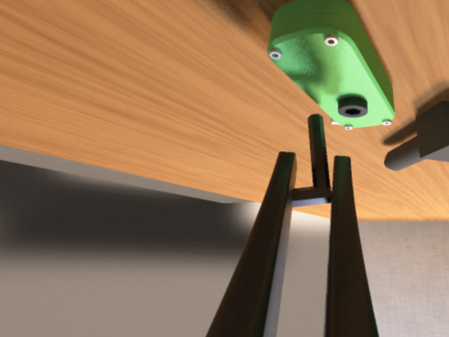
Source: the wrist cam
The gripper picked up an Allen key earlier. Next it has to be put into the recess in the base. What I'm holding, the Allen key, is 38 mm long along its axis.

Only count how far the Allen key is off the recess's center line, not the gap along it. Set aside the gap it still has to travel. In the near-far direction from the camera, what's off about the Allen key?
It's too far from the camera.

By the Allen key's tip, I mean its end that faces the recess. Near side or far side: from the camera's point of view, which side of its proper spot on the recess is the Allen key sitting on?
Far side

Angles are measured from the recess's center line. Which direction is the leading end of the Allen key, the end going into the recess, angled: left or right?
left

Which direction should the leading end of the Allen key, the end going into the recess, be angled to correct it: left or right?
right

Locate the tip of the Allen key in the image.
(315, 116)

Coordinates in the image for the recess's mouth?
(352, 111)

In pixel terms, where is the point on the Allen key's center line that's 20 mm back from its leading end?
(319, 159)

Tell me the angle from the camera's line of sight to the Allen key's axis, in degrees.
65°

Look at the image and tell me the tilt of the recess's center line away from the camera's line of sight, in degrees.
66°

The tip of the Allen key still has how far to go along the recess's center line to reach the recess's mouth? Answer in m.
0.001 m

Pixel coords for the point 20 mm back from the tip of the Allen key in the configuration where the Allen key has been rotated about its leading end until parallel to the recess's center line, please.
(312, 160)

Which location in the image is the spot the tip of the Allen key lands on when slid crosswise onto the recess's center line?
(352, 113)
